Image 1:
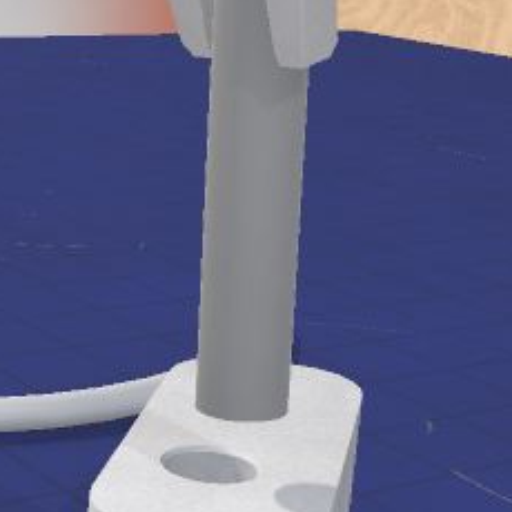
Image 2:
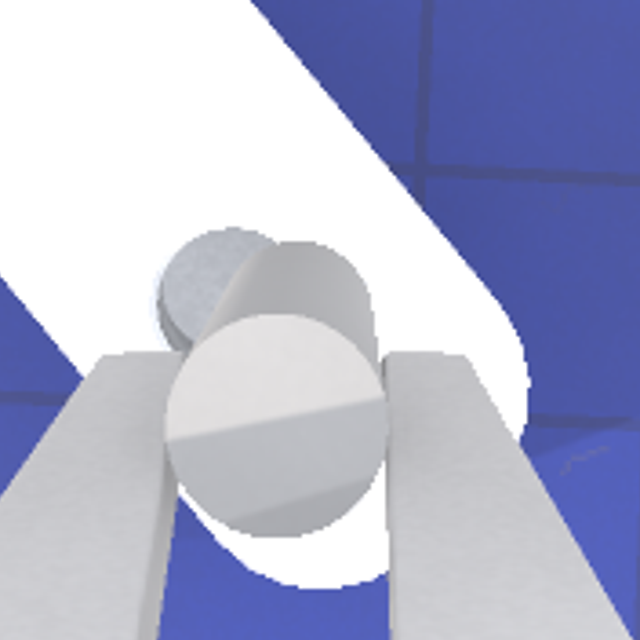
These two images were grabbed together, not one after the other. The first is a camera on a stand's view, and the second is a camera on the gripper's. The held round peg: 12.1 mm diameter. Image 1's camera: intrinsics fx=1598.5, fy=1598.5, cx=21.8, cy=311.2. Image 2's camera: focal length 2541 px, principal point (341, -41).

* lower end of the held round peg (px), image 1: (241, 408)
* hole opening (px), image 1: (211, 464)
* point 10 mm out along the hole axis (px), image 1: (217, 394)
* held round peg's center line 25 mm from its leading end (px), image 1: (251, 220)
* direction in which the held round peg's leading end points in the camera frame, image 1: [-0.02, 0.97, 0.24]
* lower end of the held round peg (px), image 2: (297, 316)
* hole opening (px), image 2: (232, 304)
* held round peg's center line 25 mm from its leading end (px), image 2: (291, 349)
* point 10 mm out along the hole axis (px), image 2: (234, 315)
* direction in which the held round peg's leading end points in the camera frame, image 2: [0.00, 0.05, 1.00]
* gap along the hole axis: 9.7 mm
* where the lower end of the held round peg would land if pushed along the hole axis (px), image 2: (293, 306)
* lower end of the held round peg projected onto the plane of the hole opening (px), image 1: (235, 476)

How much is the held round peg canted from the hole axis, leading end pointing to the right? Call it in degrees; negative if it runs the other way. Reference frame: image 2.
3.1

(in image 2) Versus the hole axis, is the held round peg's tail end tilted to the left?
yes
